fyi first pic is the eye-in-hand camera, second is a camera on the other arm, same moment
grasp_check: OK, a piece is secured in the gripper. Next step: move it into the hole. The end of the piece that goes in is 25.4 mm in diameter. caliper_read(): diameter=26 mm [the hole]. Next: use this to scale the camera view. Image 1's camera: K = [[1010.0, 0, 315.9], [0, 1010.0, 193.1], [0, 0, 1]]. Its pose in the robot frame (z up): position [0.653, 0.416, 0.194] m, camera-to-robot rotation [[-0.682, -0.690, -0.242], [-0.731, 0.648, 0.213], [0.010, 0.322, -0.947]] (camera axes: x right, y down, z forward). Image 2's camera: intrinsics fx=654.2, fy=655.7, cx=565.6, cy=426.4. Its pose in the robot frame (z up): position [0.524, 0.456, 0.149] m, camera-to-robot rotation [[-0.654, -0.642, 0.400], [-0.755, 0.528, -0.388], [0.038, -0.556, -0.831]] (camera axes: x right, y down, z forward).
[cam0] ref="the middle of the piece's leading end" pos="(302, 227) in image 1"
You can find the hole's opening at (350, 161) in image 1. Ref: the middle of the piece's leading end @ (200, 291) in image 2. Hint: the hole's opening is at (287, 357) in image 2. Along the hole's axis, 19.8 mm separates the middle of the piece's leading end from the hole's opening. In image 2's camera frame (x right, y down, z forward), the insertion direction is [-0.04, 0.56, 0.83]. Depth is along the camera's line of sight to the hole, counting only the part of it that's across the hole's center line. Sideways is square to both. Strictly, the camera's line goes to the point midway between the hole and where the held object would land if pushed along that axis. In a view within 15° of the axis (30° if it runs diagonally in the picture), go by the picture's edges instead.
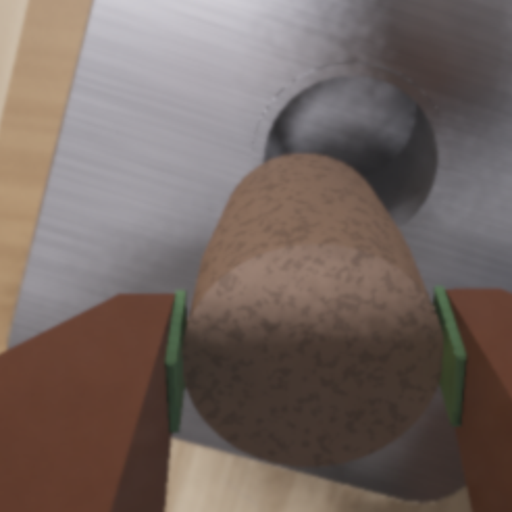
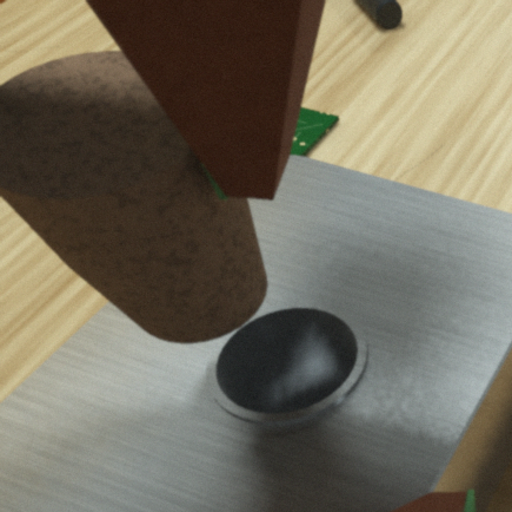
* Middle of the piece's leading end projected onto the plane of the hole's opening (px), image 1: (302, 180)
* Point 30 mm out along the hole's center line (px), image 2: (225, 230)
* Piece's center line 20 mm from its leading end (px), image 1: (308, 304)

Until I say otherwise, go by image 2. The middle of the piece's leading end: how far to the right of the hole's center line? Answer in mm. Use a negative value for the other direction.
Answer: -7.6

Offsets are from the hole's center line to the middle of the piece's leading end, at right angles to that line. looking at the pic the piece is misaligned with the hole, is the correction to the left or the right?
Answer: to the right

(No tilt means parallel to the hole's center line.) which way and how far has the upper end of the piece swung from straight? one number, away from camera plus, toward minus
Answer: -5°

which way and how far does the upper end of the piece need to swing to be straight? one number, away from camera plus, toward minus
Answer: +5°
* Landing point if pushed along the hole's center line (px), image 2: (245, 368)
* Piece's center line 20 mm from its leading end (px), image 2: (139, 194)

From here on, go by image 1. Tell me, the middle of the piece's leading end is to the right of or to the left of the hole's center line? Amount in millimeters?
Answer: 7.3 mm left
